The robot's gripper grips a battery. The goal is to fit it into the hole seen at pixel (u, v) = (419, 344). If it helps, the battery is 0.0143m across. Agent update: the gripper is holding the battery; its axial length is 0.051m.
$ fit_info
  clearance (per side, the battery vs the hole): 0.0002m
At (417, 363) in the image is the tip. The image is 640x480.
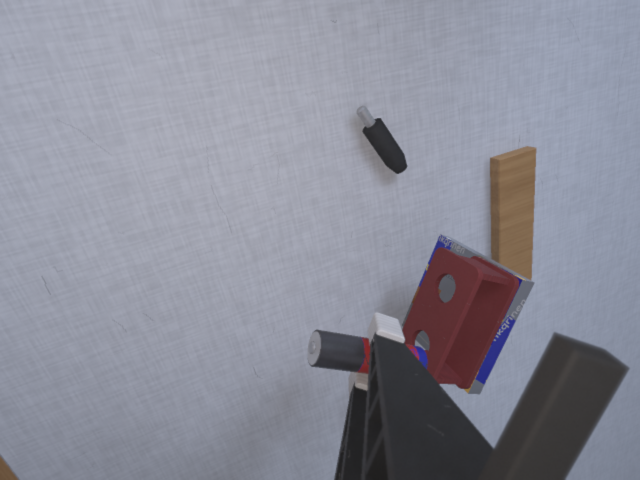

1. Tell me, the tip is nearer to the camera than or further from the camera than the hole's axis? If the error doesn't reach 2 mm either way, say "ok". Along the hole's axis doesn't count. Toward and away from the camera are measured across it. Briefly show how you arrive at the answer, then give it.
Tip at (417, 363), hole at (419, 344)
Gap along the axis ≈ 20.2 mm
Pushed straight in, it lands at (452, 365)
Its miss has a component of 32.7 px nearer to the camera
Scale that way ≈ 1.45 px/mm
Offset = 32.7 / 1.45 = 22.6 mm
=> Nearer
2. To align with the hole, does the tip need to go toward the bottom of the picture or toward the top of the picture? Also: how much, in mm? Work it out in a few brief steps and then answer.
Tip at (417, 363), hole at (419, 344)
Gap along the axis ≈ 20.2 mm
Pushed straight in, it lands at (452, 365)
Its miss has a component of 18.4 px toward the bottom of the picture
Scale that way ≈ 2.13 px/mm
Offset = 18.4 / 2.13 = 8.6 mm
=> 8.6 mm up
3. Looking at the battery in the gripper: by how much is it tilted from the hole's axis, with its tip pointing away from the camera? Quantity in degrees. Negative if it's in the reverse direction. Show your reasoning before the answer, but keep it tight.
If it were straight, the battery would be seen about 49° from end-on
It's seen about 54° from end-on
Its back end leans 54 - 49 = 5° further from the camera, so its tip points nearer to the camera
=> -5
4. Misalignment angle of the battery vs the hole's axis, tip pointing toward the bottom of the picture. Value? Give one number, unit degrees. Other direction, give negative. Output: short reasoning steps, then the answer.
Tip at (417, 363)
50 mm back along its center line: (313, 347)
If it were straight, that would be at (316, 354)
The difference has a component of 6.3 px toward the top of the picture
At about 2.68 px/mm, that's 6.3 / 2.68 = 2.4 mm
Its back end leans asin(2.4 / 50) = 3° that way, so its tip points toward the bottom of the picture
=> +3
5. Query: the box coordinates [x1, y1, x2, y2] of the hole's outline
[410, 329, 429, 359]
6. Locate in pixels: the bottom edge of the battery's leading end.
(416, 380)
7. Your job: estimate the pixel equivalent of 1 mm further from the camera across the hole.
1.3
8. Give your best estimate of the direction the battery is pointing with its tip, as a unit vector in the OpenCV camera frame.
[0.91, 0.24, 0.34]
